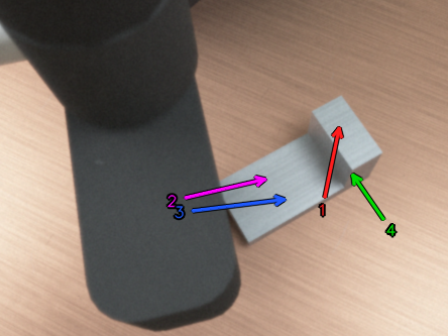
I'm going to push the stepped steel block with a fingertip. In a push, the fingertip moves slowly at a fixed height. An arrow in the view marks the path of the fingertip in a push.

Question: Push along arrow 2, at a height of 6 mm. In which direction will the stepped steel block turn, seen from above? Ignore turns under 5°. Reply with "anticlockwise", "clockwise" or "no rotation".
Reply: no rotation

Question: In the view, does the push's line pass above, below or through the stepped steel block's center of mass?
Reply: Through it

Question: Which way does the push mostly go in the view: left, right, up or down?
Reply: right
